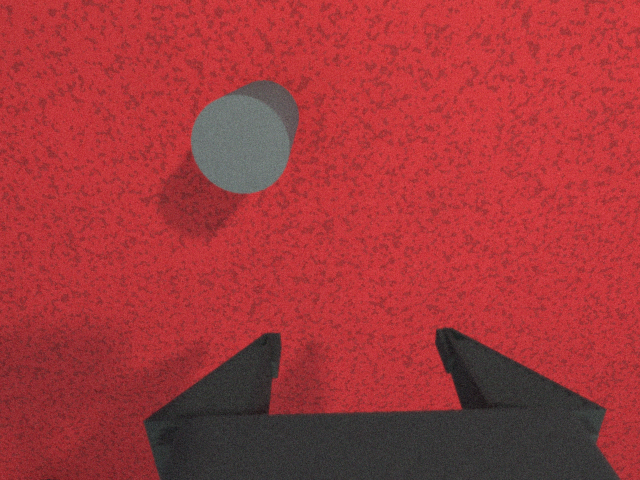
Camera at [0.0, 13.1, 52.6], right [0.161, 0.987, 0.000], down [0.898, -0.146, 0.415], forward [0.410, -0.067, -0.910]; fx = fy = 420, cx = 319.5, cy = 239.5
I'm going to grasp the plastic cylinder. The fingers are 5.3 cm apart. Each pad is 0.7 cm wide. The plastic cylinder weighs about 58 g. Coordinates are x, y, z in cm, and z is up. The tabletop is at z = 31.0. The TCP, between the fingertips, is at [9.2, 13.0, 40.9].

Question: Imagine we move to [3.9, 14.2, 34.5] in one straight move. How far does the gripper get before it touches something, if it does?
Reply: About 6.0 cm
